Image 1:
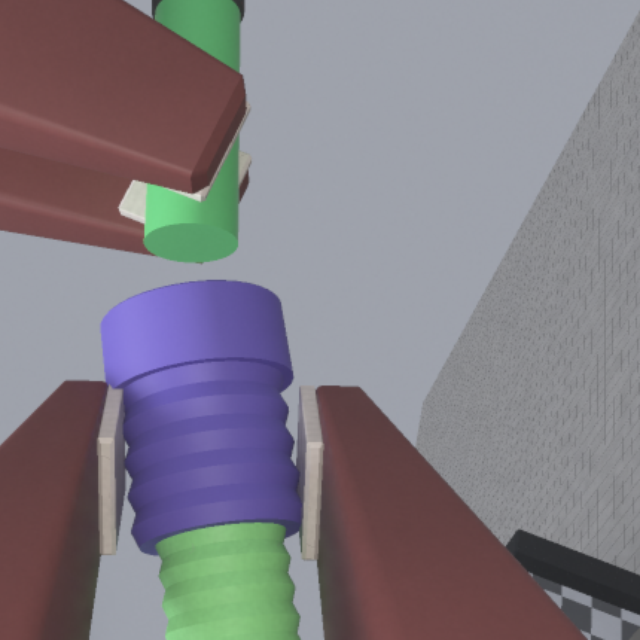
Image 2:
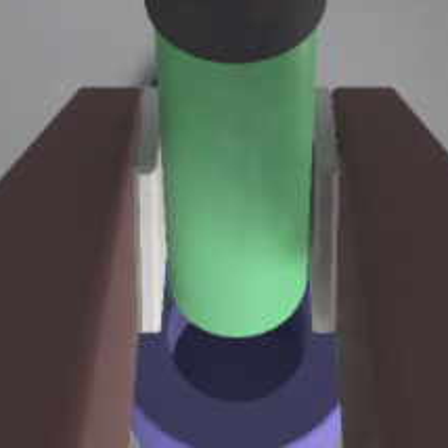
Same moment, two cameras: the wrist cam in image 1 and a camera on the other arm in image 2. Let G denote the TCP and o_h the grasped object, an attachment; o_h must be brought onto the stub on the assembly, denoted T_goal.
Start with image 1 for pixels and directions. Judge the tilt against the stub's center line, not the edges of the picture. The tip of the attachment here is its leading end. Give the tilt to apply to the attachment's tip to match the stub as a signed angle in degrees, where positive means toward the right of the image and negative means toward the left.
+9°
